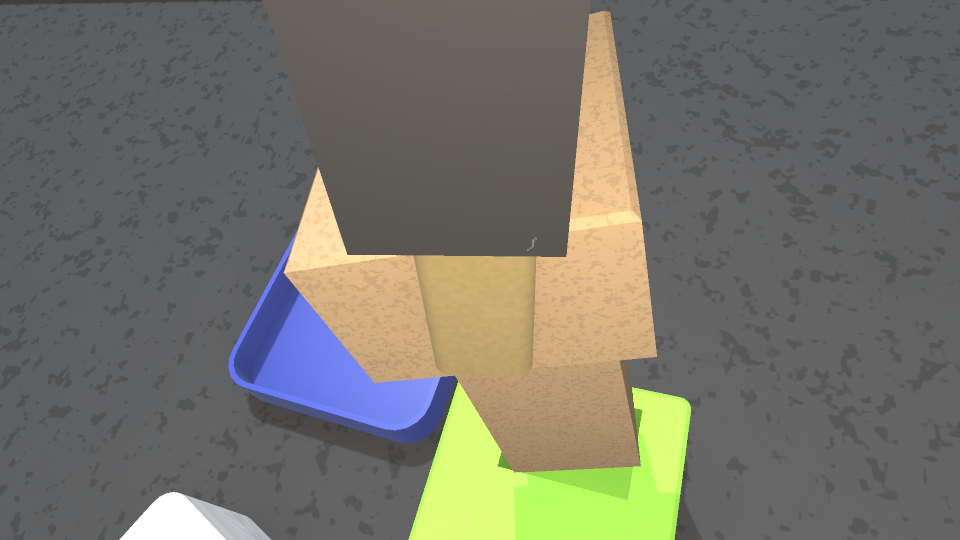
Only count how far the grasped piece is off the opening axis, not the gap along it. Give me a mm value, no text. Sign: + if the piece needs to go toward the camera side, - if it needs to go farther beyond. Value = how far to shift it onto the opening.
-2.3
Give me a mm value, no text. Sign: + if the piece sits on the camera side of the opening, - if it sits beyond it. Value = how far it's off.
2.3
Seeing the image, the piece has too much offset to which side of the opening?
The right
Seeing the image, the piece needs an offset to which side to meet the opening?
The left
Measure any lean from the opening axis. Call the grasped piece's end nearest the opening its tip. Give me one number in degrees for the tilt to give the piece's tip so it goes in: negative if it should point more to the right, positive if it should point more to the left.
+5°
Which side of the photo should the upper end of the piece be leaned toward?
The right.
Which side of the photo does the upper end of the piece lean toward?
The left.
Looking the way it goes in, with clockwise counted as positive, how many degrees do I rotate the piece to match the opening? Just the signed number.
+15
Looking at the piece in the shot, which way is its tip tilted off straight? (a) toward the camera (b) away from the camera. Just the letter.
a
